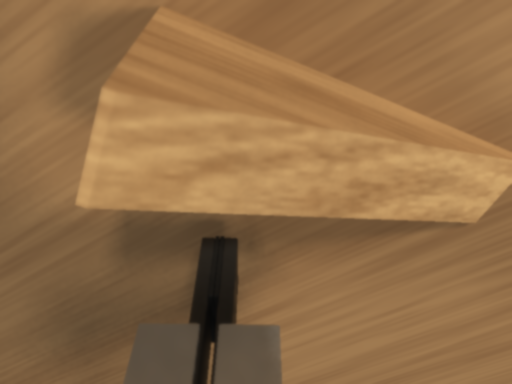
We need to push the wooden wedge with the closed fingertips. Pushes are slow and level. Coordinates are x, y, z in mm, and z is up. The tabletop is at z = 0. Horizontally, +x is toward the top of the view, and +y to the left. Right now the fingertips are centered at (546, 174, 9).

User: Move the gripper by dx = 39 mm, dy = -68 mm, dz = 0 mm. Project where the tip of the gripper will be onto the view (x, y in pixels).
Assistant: (481, 148)

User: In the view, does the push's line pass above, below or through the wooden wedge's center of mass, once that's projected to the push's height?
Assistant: Below it

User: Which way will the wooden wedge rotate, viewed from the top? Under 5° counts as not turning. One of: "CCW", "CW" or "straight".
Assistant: CCW

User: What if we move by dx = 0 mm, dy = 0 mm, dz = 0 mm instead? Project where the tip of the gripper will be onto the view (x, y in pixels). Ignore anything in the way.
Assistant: (220, 259)

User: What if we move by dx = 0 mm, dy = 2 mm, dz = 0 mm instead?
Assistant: (214, 259)
